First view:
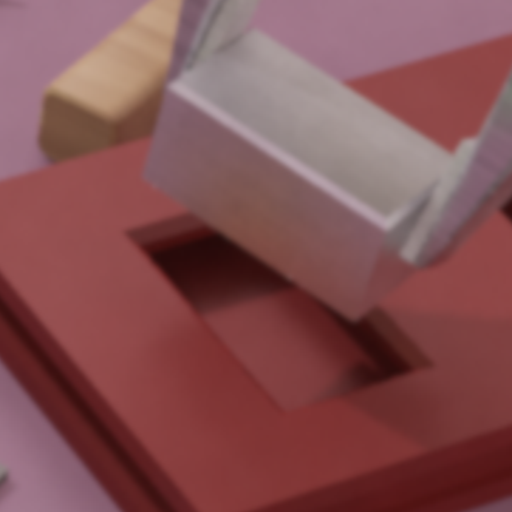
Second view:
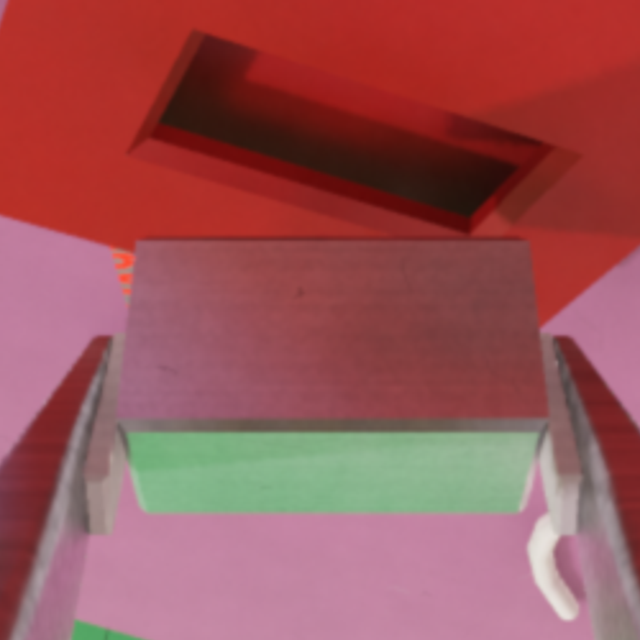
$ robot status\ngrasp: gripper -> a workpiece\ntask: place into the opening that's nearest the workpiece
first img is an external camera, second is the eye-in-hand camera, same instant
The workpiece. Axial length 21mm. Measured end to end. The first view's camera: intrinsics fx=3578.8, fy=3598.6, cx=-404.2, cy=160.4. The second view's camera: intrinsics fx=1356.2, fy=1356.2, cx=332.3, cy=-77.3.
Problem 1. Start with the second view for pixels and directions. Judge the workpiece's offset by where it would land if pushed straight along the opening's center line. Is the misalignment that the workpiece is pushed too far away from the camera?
Yes

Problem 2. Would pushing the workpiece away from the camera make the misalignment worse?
Yes

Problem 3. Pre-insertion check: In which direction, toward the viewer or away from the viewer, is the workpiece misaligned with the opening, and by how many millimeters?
Away from the viewer, 1.1 mm

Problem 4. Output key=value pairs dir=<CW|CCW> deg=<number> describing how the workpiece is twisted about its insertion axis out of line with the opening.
dir=CCW deg=21

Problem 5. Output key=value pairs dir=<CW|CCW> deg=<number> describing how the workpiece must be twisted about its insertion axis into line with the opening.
dir=CW deg=21

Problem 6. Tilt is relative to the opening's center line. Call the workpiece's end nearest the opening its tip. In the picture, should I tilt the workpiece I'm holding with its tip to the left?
No

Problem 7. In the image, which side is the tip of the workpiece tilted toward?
Left

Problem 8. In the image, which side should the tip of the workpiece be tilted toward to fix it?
Right
